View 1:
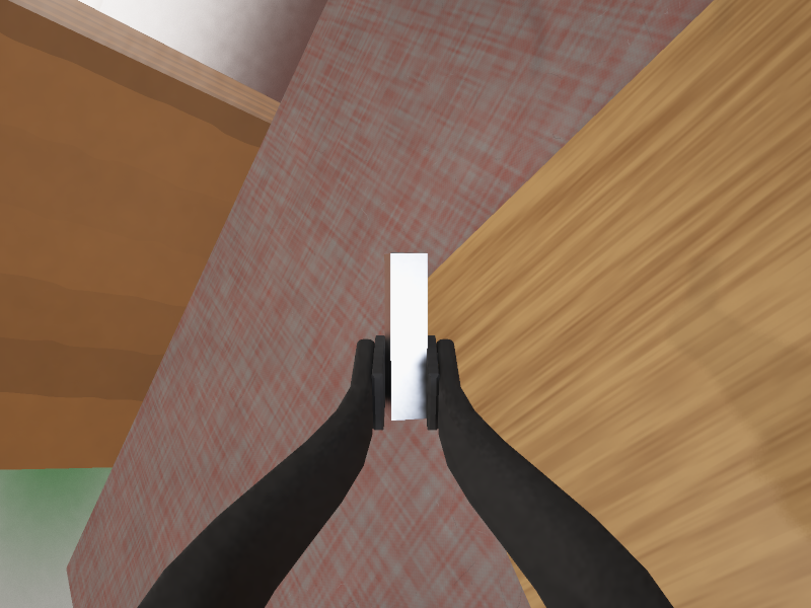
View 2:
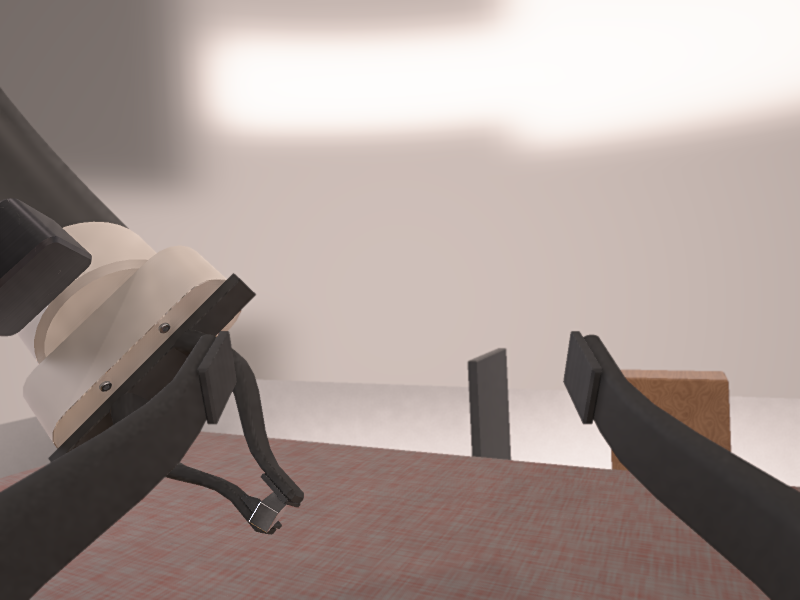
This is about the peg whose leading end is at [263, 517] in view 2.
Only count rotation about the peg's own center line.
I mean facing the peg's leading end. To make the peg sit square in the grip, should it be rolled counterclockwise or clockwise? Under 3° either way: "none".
Clockwise
